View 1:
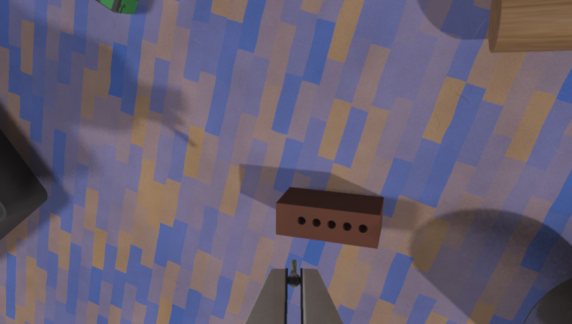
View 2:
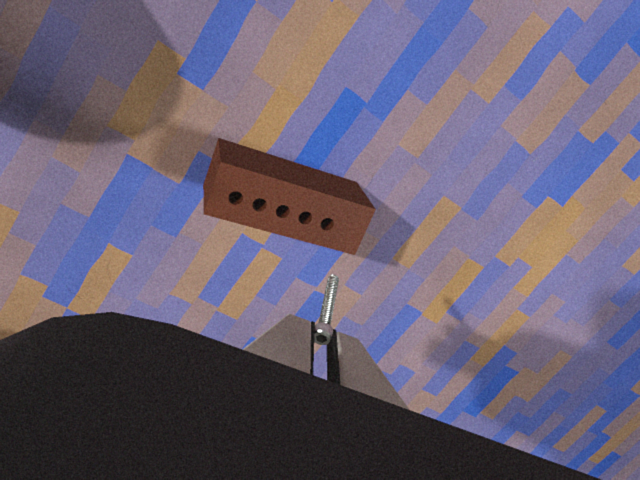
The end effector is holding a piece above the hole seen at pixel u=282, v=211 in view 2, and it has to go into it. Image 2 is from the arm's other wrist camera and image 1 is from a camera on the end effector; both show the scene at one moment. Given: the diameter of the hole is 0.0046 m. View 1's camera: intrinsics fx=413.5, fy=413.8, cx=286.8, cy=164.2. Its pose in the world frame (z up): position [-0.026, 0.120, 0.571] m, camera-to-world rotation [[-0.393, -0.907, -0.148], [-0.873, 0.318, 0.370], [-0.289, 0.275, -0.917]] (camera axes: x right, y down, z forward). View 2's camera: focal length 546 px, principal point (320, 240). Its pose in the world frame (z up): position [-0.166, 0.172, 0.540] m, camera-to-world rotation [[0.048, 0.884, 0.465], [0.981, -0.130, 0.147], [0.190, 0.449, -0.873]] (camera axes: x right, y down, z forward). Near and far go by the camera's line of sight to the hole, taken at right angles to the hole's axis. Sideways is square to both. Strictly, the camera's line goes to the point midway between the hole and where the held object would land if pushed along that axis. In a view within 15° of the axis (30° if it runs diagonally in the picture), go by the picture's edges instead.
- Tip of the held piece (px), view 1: (294, 262)
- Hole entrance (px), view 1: (331, 224)
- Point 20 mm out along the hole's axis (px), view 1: (323, 242)
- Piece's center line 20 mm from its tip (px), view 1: (294, 279)
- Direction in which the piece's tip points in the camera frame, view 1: [0.02, -0.07, 1.00]
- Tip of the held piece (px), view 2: (333, 278)
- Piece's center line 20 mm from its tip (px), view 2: (323, 331)
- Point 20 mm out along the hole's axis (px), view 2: (291, 239)
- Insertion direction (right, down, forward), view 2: [-0.19, -0.45, 0.87]
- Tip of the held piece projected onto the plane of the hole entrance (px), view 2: (307, 215)
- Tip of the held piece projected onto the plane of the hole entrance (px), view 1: (315, 224)

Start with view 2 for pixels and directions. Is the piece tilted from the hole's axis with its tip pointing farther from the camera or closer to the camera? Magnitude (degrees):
0 deg

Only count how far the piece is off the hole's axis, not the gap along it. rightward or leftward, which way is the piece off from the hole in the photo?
rightward

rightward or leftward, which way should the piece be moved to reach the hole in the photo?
leftward

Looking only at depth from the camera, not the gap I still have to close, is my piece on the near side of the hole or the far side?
It's on the far side.

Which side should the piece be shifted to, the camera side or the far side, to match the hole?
The camera side, 4.5 mm.

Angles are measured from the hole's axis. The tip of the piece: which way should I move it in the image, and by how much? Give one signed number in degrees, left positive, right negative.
20°

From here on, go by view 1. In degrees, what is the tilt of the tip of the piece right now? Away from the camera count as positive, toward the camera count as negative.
+18°

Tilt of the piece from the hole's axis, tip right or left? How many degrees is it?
Left, 9 deg

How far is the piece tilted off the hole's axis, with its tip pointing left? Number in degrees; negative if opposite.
+9
